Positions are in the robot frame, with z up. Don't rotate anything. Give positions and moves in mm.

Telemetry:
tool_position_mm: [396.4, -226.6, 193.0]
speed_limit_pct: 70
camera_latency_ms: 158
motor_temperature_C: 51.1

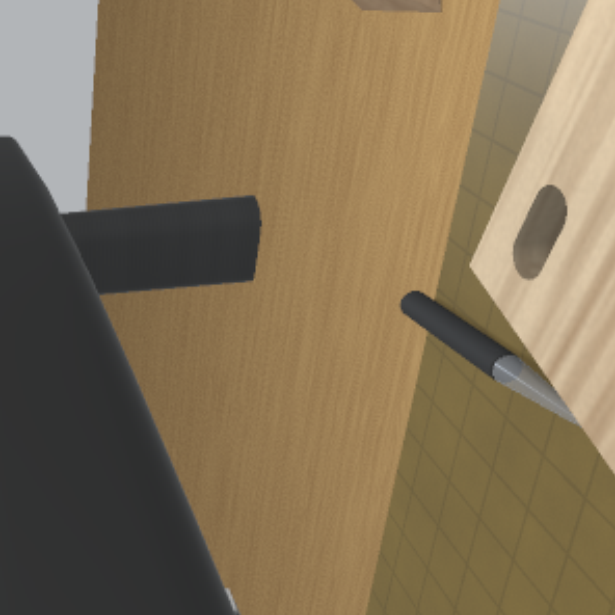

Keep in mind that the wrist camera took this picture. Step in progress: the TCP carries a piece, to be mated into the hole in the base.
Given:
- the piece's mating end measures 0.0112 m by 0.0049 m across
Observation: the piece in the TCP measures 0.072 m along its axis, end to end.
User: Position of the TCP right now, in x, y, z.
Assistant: [396.4, -226.6, 193.0]

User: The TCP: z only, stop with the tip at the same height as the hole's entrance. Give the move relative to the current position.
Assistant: [0.0, 0.0, -32.2]

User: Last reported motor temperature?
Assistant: 51.1 C
